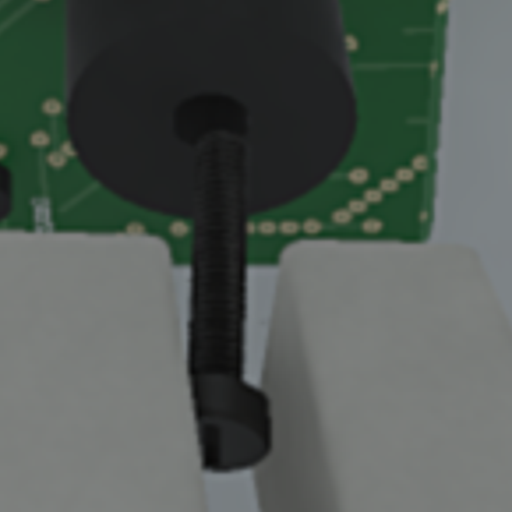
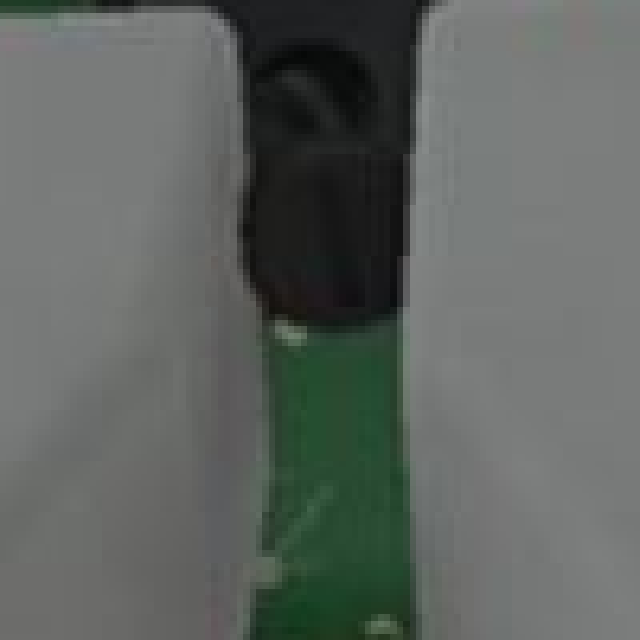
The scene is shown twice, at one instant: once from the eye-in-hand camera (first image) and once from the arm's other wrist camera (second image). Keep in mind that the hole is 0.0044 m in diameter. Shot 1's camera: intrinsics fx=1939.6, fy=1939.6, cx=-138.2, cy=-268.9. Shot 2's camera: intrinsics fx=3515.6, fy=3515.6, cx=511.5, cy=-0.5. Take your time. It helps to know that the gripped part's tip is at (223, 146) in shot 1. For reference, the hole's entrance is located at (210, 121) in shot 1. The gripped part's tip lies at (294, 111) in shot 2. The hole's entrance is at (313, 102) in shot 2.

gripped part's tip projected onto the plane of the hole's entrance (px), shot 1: (221, 125)
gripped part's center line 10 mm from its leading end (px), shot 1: (217, 302)
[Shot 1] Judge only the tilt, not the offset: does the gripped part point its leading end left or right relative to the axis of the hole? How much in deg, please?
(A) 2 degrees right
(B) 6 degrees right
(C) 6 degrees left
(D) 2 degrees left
B
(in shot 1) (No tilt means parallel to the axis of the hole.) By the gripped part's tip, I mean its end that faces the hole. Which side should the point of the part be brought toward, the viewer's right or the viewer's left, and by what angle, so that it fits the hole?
The viewer's left, 6°
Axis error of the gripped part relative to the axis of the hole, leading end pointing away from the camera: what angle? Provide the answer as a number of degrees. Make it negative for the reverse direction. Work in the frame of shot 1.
-6
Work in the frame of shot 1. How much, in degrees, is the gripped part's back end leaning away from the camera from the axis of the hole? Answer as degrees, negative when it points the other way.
6
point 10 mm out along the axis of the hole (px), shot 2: (313, 205)
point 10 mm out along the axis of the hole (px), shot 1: (222, 261)
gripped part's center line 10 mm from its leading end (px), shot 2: (316, 178)
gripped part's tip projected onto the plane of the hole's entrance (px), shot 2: (294, 96)
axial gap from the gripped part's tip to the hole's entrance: 1.6 mm
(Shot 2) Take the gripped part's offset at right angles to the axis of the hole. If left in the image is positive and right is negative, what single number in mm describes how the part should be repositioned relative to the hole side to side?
-0.6 mm
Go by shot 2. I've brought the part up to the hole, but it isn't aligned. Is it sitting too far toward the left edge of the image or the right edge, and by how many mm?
The left edge, 0.6 mm
